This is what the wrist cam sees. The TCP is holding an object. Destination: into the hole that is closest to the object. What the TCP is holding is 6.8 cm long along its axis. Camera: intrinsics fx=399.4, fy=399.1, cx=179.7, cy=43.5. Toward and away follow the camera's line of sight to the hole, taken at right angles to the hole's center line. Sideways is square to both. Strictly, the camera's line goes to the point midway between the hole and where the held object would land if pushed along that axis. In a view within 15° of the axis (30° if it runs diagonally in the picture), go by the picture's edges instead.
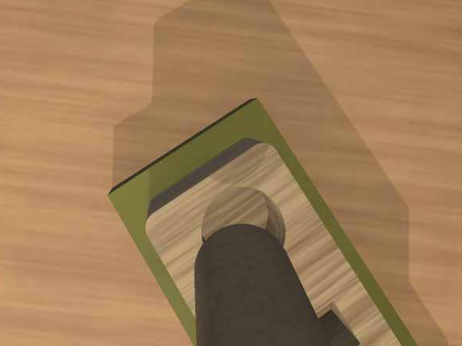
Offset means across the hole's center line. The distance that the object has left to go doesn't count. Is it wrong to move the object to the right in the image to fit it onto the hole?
No

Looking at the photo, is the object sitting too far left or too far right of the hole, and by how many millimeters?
Too far left, 7.6 mm

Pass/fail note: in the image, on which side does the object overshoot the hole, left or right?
Left

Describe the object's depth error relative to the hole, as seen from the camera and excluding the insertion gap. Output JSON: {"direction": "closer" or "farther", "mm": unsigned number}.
{"direction": "farther", "mm": 2.3}

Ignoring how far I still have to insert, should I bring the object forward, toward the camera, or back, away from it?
I should bring it forward.

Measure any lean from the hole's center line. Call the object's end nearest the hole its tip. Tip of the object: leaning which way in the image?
Right

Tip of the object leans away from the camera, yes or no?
No

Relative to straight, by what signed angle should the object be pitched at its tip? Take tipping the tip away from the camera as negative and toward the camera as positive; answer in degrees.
-6°

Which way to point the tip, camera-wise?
Away from the camera.
